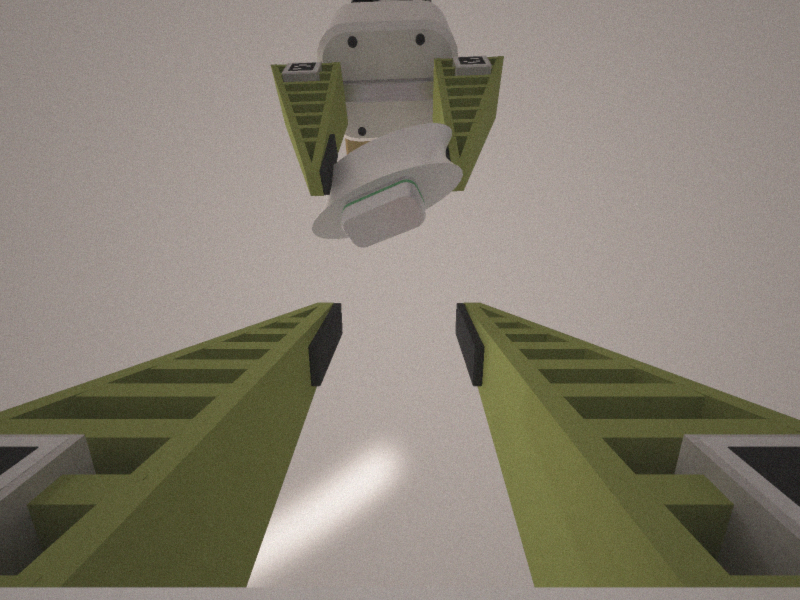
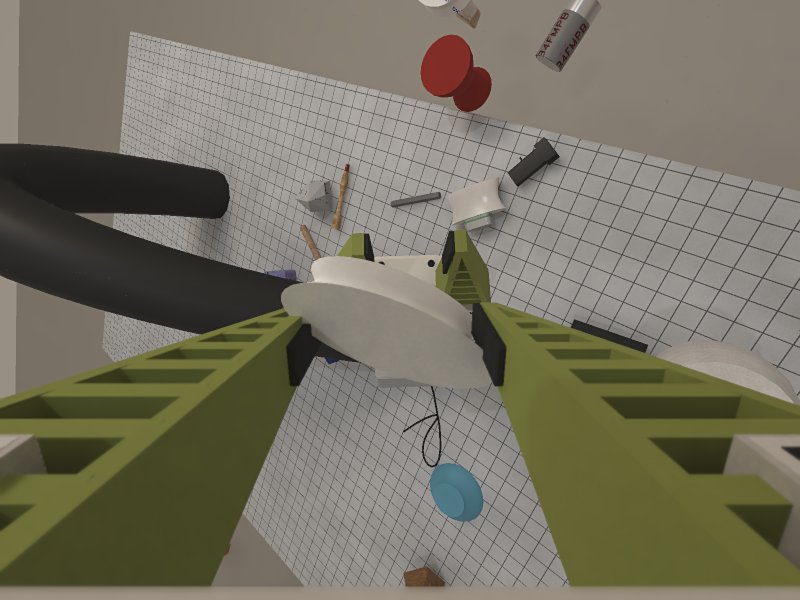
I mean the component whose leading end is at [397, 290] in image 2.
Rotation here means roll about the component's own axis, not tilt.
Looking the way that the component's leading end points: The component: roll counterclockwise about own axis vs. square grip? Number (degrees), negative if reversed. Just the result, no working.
-23
